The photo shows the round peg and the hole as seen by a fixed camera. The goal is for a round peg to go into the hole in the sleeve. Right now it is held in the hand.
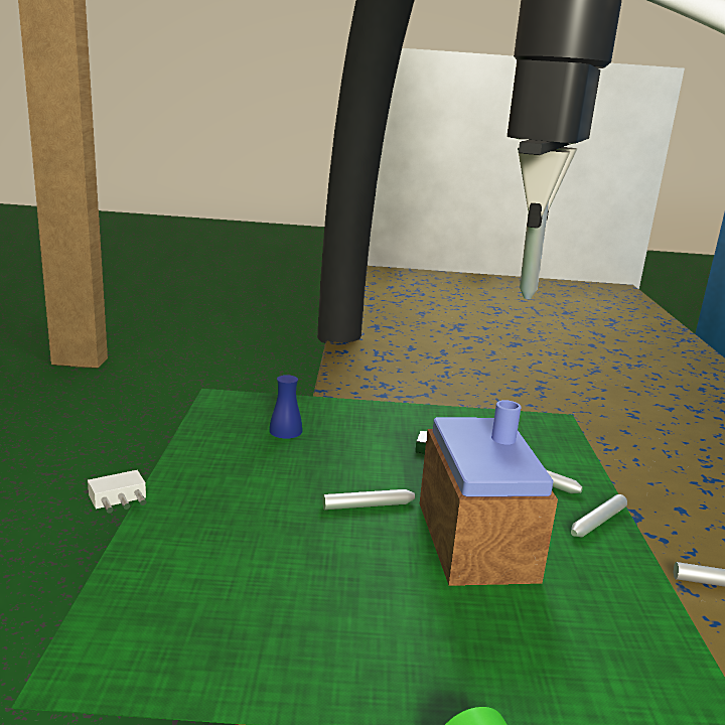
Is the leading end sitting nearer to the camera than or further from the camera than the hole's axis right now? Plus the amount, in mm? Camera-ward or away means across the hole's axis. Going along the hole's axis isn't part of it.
2.2 mm further
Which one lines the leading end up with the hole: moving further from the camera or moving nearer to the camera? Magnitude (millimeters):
2.2 mm nearer
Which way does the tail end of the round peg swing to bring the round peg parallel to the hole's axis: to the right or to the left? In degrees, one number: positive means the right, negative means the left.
1
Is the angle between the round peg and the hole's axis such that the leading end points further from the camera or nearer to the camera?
further
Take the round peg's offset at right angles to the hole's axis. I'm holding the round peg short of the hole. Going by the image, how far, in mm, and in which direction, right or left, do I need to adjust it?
1.6 mm, left
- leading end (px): (527, 297)
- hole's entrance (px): (508, 404)
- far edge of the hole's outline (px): (509, 401)
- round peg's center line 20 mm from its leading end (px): (530, 269)
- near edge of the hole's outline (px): (508, 408)
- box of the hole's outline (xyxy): [499, 401, 518, 408]
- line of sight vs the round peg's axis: 64°
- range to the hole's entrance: 52.1 cm
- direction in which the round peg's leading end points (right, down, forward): [0.01, 0.85, 0.53]
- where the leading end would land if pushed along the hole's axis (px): (511, 404)
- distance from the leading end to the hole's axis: 2.7 mm
